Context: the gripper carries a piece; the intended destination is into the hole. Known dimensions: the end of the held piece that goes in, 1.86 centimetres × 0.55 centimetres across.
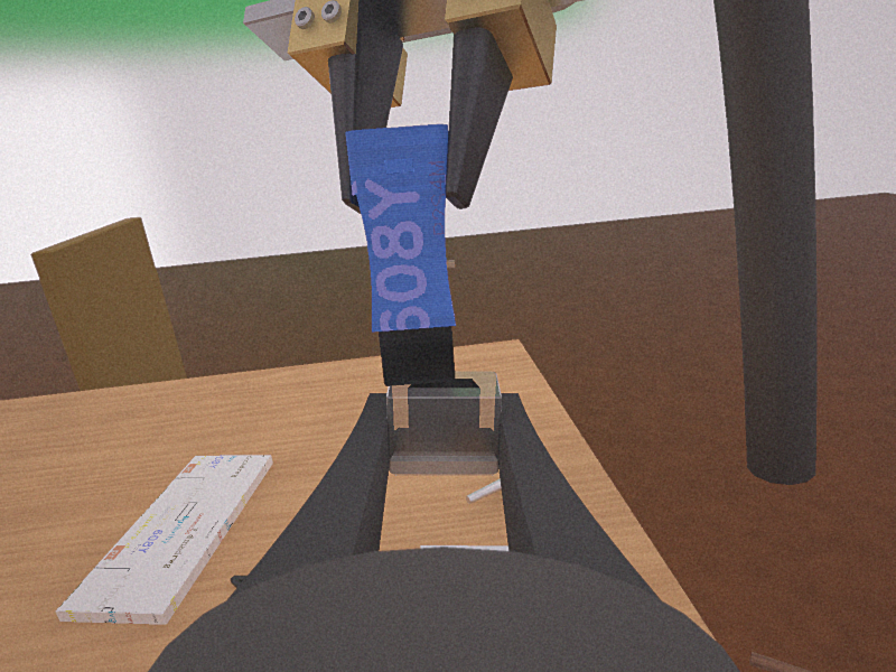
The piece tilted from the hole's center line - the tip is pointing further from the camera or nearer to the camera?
nearer

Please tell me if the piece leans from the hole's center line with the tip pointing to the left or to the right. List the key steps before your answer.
Tip at [420, 380]
50 mm back along its center line: [402, 184]
If it were straight, that would be at [416, 184]
The difference has a component of 15.1 px to the left
At about 4.25 px/mm, that's 15.1 / 4.25 = 3.6 mm
Its tail end leans asin(3.6 / 50) = 4° that way, so its tip points to the right
Final answer: right

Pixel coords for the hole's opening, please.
[443, 383]

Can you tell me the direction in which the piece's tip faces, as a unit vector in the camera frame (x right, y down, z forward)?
[0.07, 0.96, 0.26]

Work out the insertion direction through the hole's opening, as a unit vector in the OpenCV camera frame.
[0.00, 0.93, 0.36]

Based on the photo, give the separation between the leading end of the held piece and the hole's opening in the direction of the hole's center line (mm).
0.9 mm

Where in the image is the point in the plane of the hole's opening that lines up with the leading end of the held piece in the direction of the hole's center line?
[420, 383]

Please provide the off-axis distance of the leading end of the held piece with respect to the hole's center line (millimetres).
6.3 mm
